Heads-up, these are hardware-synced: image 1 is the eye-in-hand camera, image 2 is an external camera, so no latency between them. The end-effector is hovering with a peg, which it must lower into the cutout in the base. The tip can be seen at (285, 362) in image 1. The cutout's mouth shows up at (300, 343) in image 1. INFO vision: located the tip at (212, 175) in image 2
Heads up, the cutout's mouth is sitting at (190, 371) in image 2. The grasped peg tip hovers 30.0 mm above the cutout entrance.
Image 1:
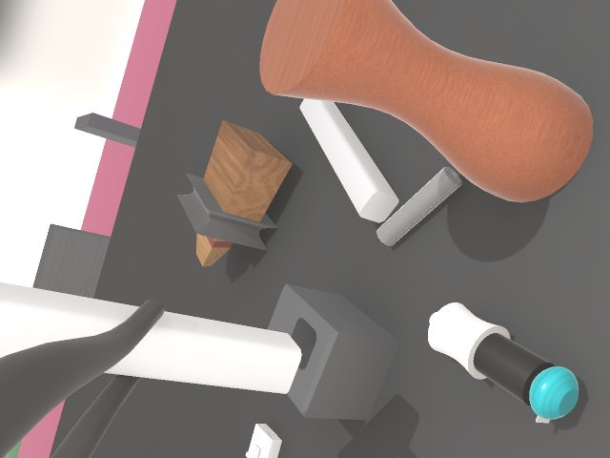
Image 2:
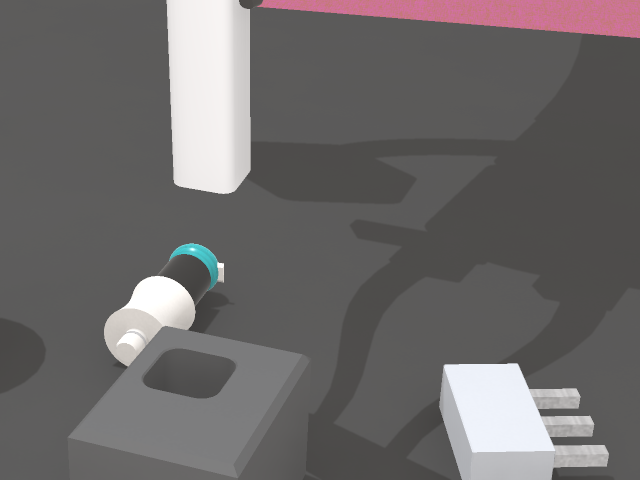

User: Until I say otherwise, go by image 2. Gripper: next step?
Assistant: Tilt the peg's back end 4° away from the viewer, pivoting on its tip. Shift the peg 4.8 mm to the left and 37.6 mm toward the viewer. Then push it straight in.

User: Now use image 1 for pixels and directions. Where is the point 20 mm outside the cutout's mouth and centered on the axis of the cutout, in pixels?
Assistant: (258, 337)

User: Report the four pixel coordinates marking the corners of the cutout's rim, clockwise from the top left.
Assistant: (298, 314), (318, 334), (302, 373), (284, 351)

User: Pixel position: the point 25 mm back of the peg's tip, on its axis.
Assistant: (211, 351)

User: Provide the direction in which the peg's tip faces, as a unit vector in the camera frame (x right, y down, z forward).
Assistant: [0.85, 0.25, 0.46]

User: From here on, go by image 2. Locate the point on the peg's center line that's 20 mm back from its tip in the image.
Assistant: (210, 97)

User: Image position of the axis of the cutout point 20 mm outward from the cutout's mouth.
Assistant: (190, 291)

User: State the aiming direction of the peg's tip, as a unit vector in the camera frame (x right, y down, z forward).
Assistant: [-0.02, 0.86, 0.51]

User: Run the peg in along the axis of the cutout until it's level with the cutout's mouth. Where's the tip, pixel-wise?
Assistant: (211, 287)

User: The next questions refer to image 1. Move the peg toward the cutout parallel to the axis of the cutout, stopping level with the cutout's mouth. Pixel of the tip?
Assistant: (358, 370)
